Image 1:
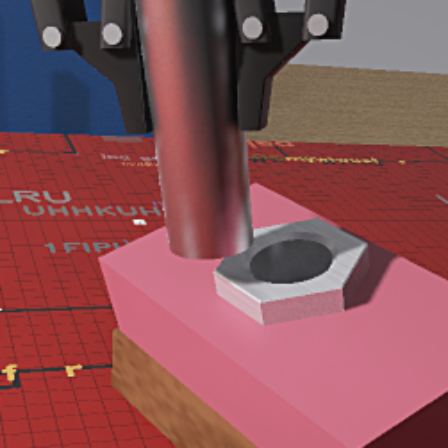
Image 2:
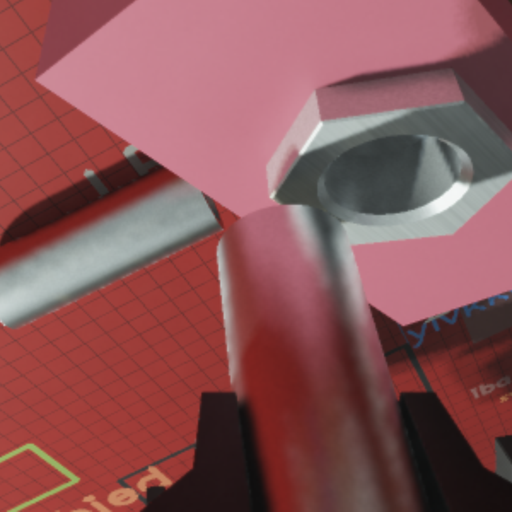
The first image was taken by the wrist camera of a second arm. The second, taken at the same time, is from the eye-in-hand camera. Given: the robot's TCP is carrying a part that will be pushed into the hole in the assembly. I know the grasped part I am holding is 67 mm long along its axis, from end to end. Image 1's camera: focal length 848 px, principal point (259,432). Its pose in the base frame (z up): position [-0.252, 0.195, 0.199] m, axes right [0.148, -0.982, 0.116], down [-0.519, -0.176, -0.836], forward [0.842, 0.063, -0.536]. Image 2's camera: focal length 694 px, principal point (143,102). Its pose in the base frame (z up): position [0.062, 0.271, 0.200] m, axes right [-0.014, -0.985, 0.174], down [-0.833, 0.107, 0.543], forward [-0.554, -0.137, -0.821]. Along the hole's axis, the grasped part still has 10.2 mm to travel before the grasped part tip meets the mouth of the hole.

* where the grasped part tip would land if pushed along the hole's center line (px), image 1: (217,273)
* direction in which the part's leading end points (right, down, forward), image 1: [0.07, 0.81, 0.58]
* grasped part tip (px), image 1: (211,242)
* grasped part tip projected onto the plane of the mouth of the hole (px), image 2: (277,204)
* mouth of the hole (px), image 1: (290,256)
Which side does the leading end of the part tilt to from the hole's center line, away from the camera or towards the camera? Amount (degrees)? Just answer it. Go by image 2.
7.3° away
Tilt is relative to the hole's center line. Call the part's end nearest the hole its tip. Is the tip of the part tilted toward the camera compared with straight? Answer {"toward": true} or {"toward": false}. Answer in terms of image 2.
{"toward": false}
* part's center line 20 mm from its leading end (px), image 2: (302,348)
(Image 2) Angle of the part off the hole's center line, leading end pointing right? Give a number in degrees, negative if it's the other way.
-4.7
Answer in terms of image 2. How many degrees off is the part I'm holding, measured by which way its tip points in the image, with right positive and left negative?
-4.7°
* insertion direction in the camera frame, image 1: [0.13, 0.72, 0.68]
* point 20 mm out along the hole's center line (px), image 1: (282,192)
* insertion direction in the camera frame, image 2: [0.04, -0.72, 0.69]
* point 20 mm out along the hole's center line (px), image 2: (419,282)
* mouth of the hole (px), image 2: (393,183)
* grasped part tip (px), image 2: (282,250)
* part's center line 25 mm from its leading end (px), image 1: (201,151)
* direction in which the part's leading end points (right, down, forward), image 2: [0.00, -0.61, 0.79]
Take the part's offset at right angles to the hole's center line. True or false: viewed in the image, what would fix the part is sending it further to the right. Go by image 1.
True
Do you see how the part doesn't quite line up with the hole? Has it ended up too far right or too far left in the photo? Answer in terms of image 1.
It's ended up too far left.
